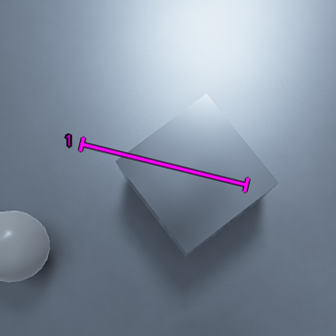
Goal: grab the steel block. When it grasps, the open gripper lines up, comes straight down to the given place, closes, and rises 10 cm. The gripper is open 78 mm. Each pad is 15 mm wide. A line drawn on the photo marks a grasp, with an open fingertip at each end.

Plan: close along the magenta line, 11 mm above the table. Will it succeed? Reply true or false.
false
